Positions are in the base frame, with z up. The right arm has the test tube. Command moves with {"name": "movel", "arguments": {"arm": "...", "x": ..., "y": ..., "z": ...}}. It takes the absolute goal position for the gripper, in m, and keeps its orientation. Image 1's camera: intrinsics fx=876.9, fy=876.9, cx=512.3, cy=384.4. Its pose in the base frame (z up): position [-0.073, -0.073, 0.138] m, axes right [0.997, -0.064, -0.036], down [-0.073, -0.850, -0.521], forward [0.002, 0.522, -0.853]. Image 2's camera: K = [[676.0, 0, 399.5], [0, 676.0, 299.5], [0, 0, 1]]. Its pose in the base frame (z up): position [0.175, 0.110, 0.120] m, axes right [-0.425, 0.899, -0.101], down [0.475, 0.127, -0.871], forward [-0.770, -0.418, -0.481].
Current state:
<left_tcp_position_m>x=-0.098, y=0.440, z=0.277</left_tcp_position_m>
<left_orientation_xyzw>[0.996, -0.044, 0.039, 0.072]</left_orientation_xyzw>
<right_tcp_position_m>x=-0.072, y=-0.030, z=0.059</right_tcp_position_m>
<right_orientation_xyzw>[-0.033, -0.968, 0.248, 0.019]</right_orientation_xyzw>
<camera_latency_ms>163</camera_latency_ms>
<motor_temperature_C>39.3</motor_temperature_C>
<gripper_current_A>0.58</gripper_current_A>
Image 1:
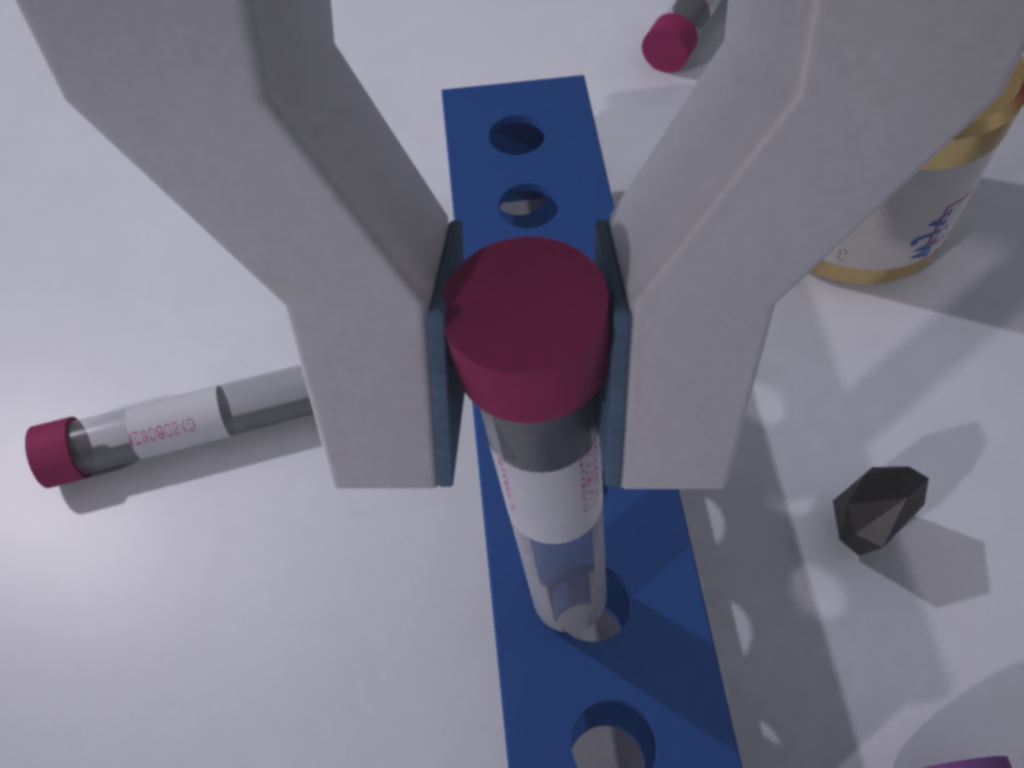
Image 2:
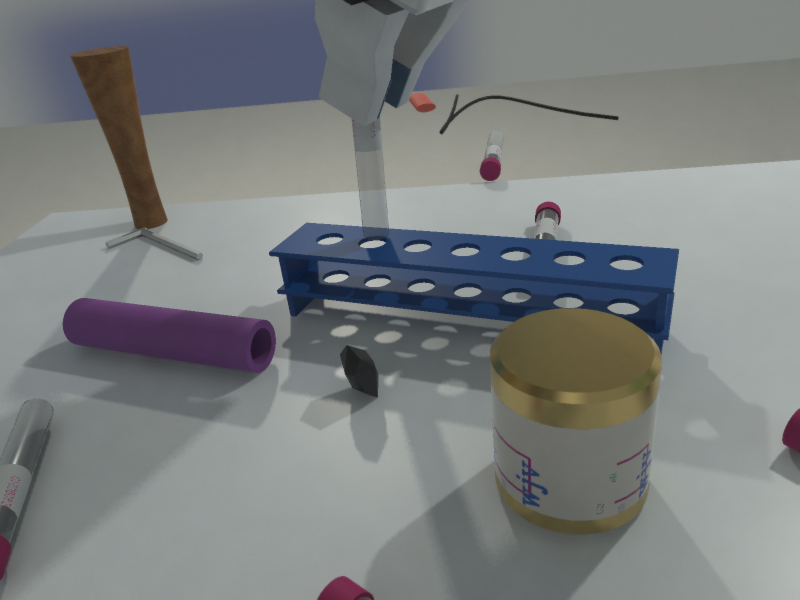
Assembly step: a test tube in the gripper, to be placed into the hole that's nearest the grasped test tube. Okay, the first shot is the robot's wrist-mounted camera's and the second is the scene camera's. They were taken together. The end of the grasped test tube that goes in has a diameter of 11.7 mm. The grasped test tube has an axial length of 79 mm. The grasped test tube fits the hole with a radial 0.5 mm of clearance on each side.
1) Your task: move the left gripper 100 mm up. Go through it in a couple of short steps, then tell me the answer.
Now at x=-0.098, y=0.440, z=0.277
Move by x=0.000, y=0.000, z=0.100
x: -0.098 + 0.000 = -0.098
y: 0.440 + 0.000 = 0.440
z: 0.277 + 0.100 = 0.377
Answer: {"name": "movel", "arguments": {"arm": "left", "x": -0.098, "y": 0.440, "z": 0.377}}

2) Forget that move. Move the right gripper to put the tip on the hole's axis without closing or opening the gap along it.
{"name": "movel", "arguments": {"arm": "right", "x": -0.069, "y": -0.030, "z": 0.059}}
